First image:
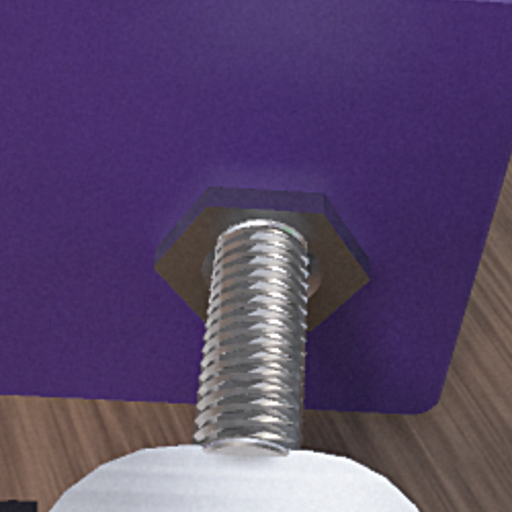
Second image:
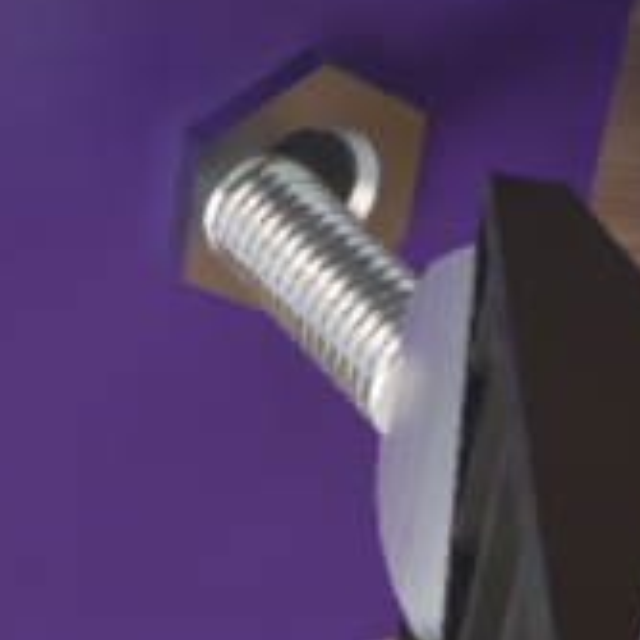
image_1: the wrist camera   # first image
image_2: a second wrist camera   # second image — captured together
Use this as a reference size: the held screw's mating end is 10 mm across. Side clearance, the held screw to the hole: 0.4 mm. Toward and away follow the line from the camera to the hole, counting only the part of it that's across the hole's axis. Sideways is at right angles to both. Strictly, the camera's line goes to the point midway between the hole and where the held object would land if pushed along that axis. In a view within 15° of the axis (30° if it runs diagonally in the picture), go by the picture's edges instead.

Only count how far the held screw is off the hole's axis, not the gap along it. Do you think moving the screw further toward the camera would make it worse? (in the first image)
Yes
